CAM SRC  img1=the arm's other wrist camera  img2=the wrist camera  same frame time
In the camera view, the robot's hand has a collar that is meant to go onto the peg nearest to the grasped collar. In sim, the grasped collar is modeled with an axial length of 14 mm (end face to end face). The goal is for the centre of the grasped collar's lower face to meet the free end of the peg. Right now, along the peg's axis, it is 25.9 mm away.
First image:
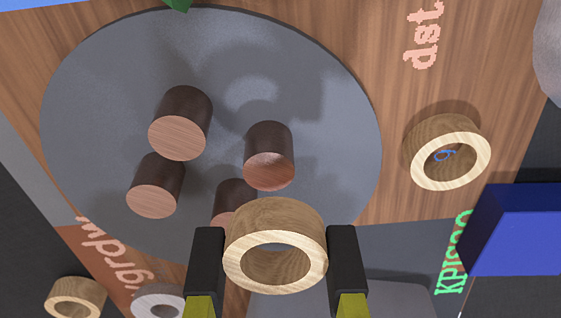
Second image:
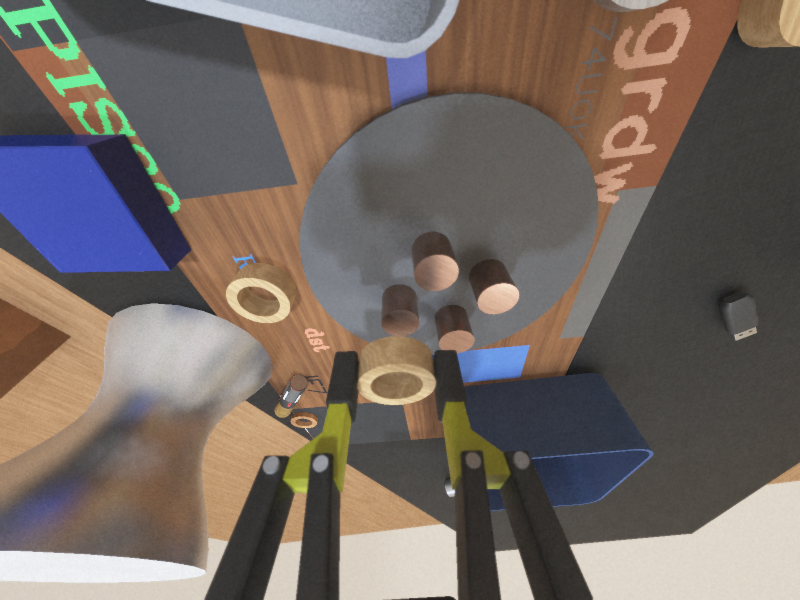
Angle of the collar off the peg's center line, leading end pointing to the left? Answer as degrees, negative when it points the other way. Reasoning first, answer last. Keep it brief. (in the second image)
Leading end at [395, 358]
10 mm back along its center line: [396, 377]
If it were straight, that would be at [396, 377]
The difference has a component of 0.4 px to the right
At about 2.28 px/mm, that's 0.4 / 2.28 = 0.2 mm
Its tail end leans asin(0.2 / 10) = 1° that way, so its leading end points to the left
Answer: 1
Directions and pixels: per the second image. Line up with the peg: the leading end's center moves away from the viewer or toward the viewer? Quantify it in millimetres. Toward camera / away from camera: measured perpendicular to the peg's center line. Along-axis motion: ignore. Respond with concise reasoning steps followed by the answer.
The second image: leading end at [395, 358], peg at [400, 323]
The first image: leading end at [275, 230], peg at [268, 172]
Let g be the gap along the axis, d the offset away from the second image's camera, and s the offset to the right in the second image
s ≈ -2.7 mm
In the second image it looks 16.2 mm out along the axis: 0.72 g + 0.69 d + 0.01 s = 16.2
In the first image it looks 20.1 mm out along the axis: 0.67 g - 0.74 d + 0.04 s = 20.1
Solving: g = 26.1 mm, d = -3.7 mm
Answer: 3.7 mm away
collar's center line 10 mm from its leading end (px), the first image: [275, 254]
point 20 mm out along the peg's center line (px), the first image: [267, 210]
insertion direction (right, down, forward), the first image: [-0.01, -0.64, 0.77]
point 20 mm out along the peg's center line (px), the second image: [401, 353]
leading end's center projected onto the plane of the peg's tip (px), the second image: [395, 319]
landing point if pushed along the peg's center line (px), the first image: [275, 179]
